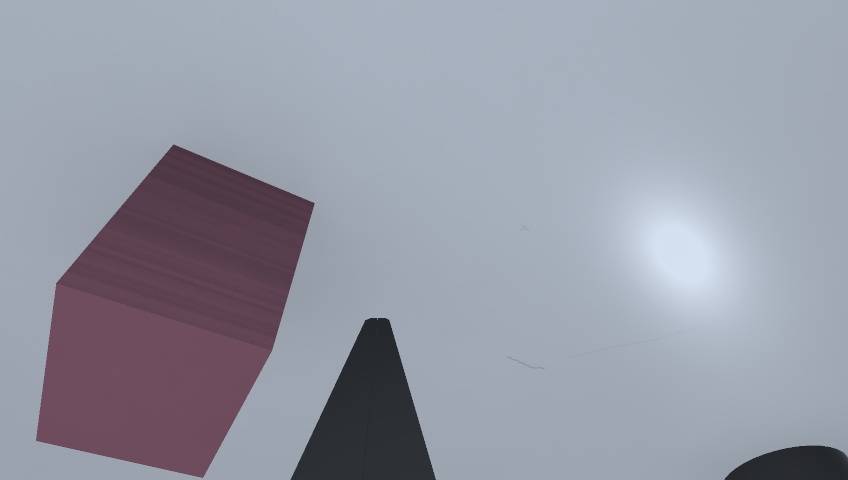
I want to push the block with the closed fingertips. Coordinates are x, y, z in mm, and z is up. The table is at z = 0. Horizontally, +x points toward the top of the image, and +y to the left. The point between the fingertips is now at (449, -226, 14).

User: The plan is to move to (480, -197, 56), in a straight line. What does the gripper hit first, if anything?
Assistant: The block

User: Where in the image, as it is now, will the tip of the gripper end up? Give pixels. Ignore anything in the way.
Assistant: (156, 394)

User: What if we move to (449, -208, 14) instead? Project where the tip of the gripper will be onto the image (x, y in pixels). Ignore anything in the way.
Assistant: (309, 330)

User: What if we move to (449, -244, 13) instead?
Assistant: (449, 322)

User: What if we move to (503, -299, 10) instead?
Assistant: (740, 117)

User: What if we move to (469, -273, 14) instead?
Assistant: (581, 267)
